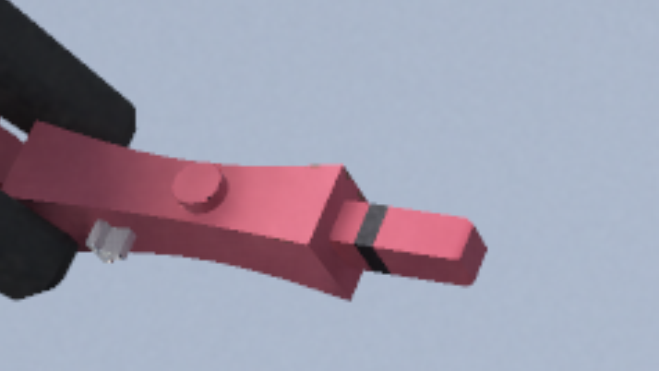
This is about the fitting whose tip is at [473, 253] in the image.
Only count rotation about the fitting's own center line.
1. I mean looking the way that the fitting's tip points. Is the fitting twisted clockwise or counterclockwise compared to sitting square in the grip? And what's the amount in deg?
0°
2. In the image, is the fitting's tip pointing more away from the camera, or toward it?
toward
